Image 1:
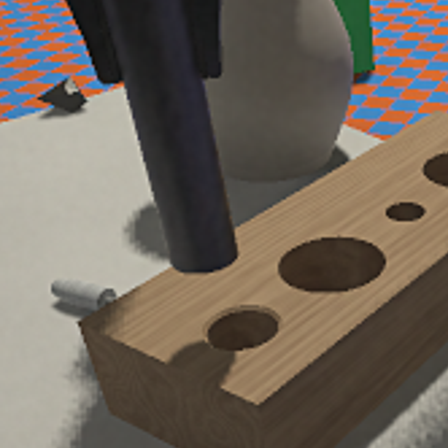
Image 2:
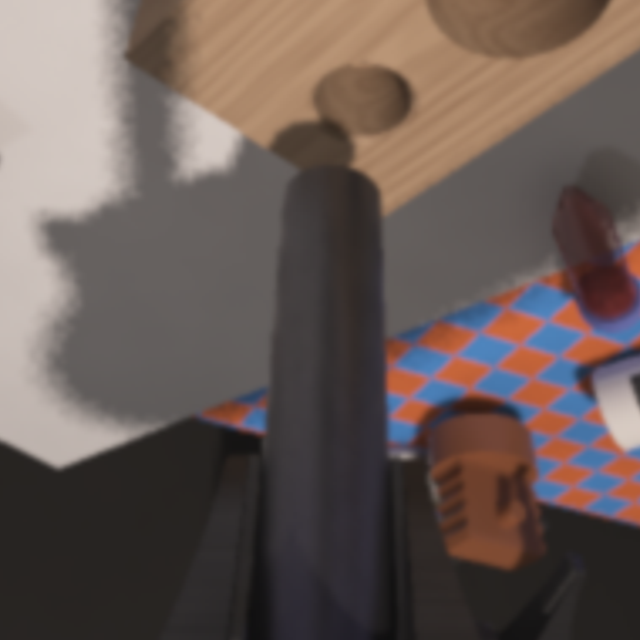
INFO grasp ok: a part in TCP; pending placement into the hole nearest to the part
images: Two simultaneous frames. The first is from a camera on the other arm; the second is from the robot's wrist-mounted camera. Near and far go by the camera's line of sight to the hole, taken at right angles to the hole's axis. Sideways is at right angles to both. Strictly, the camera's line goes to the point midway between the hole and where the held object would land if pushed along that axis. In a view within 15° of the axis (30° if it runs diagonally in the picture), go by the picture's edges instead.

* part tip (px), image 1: (204, 256)
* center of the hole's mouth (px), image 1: (242, 327)
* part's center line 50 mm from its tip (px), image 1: (161, 68)
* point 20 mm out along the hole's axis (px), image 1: (229, 266)
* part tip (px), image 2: (332, 198)
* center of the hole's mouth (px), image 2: (362, 105)
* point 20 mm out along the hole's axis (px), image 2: (364, 181)
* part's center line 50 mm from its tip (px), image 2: (325, 485)
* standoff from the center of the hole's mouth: 23.9 mm
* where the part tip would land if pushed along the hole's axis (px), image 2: (334, 105)
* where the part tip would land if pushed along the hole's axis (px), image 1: (221, 329)
